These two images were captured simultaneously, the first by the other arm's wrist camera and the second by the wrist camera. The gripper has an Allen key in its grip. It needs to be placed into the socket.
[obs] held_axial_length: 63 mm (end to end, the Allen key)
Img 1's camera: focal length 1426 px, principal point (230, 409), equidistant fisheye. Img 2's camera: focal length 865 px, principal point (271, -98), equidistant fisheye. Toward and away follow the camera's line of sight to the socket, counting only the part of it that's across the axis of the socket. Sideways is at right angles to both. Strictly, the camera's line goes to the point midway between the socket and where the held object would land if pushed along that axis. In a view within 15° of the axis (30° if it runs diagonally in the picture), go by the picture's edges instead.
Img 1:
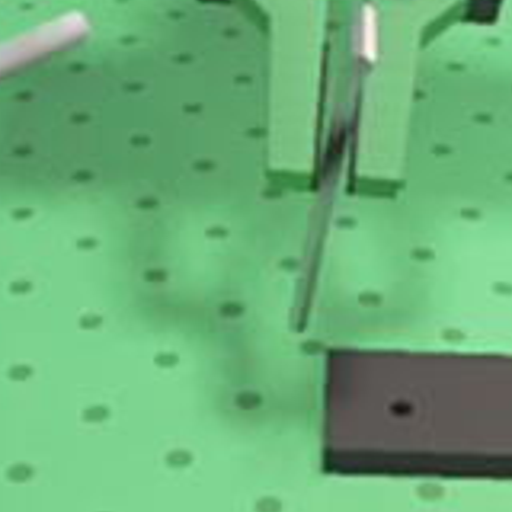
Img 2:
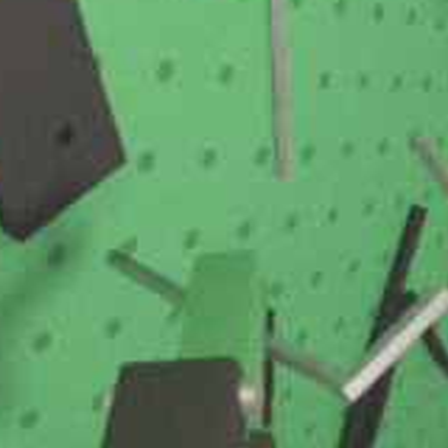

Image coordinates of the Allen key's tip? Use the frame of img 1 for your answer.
(296, 328)
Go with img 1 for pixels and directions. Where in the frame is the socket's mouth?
(401, 408)
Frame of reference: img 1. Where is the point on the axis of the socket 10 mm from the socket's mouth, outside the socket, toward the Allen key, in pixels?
(404, 366)
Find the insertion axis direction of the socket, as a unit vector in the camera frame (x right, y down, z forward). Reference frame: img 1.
[0.02, 0.76, 0.65]
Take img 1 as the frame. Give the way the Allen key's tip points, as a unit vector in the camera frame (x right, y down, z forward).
[-0.16, 0.80, 0.58]
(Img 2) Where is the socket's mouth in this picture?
(66, 137)
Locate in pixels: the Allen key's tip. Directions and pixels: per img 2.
(113, 257)
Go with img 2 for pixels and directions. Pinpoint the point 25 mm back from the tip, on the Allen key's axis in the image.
(192, 303)
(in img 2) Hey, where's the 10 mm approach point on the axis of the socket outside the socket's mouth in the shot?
(99, 154)
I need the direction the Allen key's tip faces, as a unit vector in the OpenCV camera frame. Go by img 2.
[-0.67, 0.00, 0.74]
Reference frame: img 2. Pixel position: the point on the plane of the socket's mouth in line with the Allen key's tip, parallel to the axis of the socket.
(70, 232)
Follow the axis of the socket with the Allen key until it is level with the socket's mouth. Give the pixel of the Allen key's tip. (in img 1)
(295, 381)
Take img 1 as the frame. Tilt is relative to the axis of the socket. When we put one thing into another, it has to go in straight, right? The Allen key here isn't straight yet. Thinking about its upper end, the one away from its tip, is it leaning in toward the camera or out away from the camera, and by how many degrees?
Out away from the camera, 5.8 degrees.
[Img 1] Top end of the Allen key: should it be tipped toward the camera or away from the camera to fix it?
toward
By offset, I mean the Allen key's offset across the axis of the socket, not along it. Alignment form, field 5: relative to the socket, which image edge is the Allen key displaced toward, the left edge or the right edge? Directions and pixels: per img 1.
Left edge
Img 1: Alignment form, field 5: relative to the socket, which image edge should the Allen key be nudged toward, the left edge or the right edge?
Right edge
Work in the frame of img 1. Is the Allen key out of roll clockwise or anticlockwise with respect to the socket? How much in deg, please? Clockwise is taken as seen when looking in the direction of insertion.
Unclear from this view: somewhere between 29.0 degrees clockwise and 5.0 degrees anticlockwise. I'd look again from closer, or from another side.
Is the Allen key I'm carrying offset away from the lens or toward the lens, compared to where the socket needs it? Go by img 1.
It's offset away from the lens.
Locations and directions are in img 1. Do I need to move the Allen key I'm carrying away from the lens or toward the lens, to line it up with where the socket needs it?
I need to move it toward the lens.
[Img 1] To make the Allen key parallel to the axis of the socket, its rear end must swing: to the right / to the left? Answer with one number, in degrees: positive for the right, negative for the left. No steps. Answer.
-9.7
